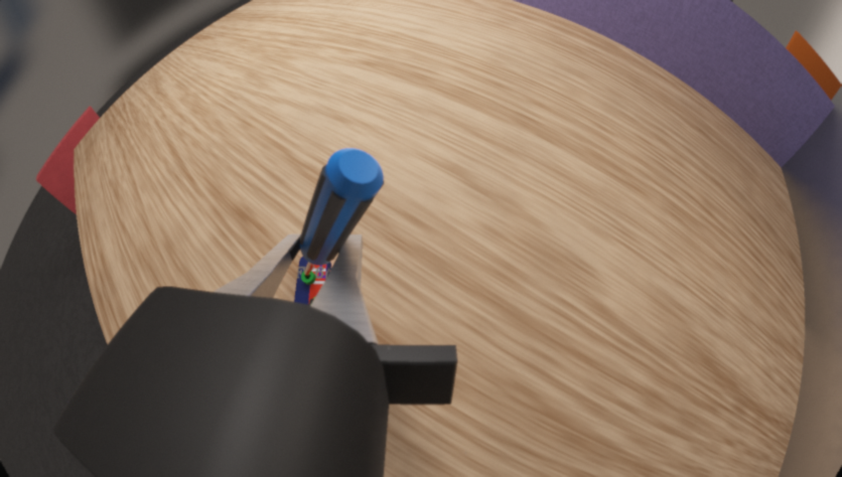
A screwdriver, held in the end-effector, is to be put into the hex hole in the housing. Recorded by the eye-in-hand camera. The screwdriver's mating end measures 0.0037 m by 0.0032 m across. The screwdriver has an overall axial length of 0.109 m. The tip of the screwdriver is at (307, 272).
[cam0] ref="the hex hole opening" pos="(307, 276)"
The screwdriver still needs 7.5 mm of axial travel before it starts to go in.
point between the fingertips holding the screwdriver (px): (325, 238)
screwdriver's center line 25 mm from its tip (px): (312, 259)
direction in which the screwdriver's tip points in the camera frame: [-0.47, 0.40, 0.79]
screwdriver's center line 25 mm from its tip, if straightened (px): (290, 256)
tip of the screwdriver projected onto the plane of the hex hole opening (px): (311, 277)

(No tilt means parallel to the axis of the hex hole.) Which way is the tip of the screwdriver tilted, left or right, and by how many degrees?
Left, 29 degrees

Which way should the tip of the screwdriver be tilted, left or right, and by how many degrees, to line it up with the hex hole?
Right, 29 degrees

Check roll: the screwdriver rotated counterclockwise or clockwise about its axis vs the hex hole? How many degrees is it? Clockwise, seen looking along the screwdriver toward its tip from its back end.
Hard to tell from this view: probably between 19 deg clockwise and 25 deg counterclockwise. I'd look again from closer, or from another side.
